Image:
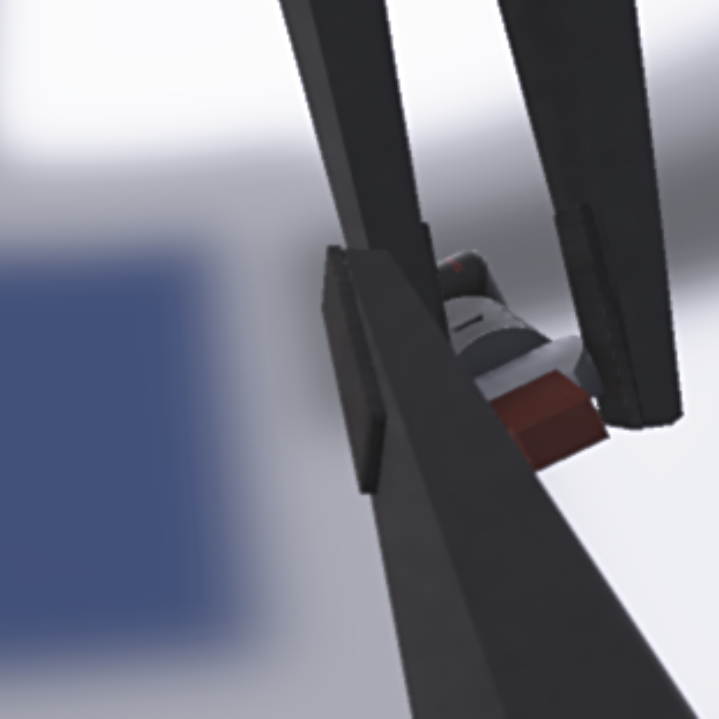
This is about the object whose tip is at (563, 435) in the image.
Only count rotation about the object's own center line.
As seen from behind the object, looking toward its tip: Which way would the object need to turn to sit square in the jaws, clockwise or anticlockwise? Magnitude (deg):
20° anticlockwise
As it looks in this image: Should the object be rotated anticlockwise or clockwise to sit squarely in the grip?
Clockwise
